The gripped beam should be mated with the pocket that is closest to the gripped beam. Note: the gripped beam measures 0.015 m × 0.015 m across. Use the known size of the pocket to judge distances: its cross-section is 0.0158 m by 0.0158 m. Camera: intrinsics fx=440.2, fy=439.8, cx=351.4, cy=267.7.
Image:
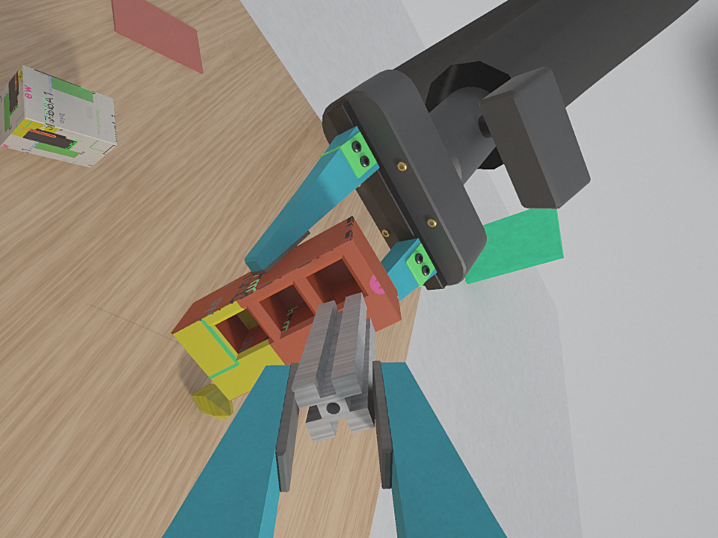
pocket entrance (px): (334, 286)
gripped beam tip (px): (347, 318)
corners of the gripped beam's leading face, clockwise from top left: (318, 304), (361, 292), (375, 332), (333, 343)
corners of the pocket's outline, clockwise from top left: (305, 279), (341, 260), (362, 293), (327, 311)
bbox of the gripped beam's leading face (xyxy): [318, 292, 375, 343]
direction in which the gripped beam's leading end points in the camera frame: [0.05, -0.30, 0.95]
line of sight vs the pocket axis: 27°
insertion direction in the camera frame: [0.03, -0.41, 0.91]
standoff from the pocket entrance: 19.6 mm
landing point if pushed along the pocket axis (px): (349, 291)
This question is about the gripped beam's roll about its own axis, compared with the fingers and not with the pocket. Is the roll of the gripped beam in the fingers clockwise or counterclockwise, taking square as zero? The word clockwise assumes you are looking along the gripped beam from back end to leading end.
counterclockwise
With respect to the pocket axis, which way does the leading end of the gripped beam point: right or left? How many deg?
right, 2°
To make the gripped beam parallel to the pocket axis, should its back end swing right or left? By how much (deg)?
right, 2°
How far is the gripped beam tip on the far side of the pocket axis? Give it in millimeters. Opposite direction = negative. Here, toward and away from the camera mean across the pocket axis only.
1.5
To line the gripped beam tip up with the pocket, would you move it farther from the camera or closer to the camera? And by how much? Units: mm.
closer, 1.5 mm
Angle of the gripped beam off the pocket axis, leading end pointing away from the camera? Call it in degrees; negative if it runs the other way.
7
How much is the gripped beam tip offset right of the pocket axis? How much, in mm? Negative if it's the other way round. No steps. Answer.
5.8
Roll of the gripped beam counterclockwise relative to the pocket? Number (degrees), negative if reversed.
-12
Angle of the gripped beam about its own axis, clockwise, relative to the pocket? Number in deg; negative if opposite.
12
